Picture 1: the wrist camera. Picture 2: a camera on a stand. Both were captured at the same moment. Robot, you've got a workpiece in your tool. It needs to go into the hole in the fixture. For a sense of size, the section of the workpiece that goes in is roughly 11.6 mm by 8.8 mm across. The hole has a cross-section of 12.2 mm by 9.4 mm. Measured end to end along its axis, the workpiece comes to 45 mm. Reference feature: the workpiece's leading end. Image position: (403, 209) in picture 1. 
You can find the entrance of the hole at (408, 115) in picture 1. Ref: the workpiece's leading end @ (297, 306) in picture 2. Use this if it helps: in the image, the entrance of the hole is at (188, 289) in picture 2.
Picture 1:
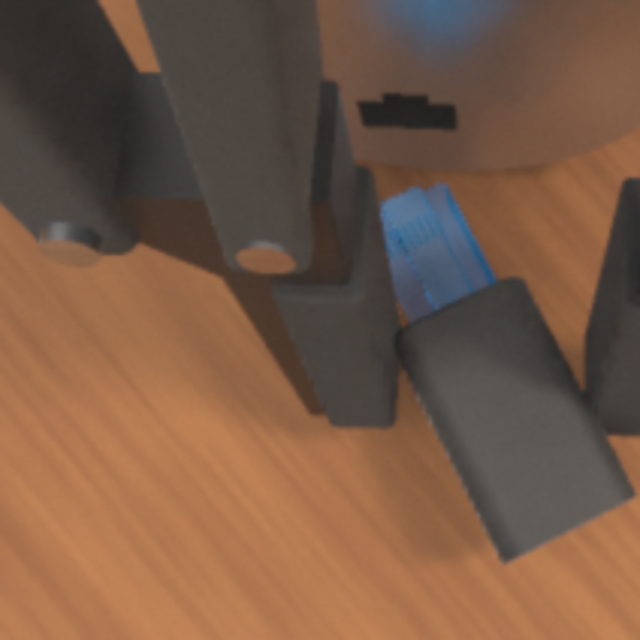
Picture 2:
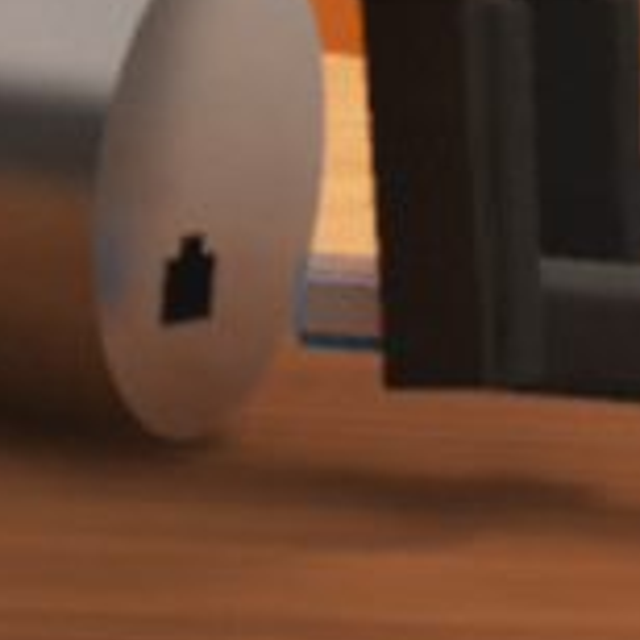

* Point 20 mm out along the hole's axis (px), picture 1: (401, 267)
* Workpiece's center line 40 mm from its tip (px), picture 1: (550, 495)
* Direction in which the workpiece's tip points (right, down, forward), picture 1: [-0.45, -0.88, 0.13]
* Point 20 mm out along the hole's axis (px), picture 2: (366, 315)
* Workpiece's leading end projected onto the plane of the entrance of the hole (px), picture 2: (187, 290)
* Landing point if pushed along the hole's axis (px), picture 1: (407, 116)

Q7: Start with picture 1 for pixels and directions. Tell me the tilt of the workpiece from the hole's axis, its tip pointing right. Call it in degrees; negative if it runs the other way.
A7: -28.4

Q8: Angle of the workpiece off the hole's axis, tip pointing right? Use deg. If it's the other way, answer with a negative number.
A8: -28.4

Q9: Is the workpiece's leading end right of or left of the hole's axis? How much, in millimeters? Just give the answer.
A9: Left, 0.1 mm

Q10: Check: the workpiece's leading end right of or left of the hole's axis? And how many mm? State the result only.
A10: Left, 0.1 mm

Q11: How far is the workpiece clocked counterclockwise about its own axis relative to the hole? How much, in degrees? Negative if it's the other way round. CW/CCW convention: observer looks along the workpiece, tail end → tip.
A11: -0.3
